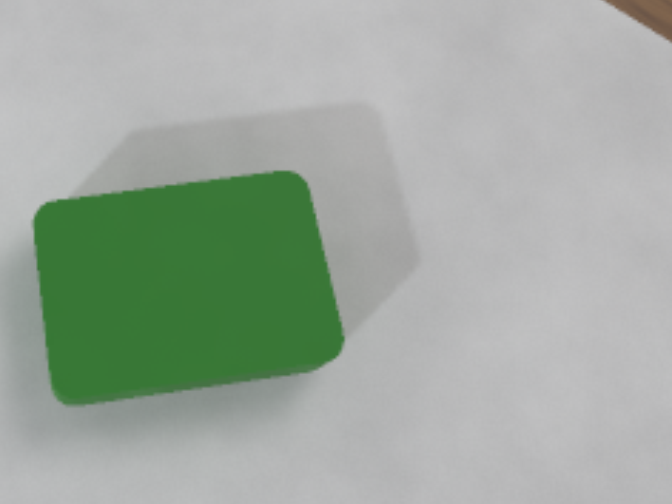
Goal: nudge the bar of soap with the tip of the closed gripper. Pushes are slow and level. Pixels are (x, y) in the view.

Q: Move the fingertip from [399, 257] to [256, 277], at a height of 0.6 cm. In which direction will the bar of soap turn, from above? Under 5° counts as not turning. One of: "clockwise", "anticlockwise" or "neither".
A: neither
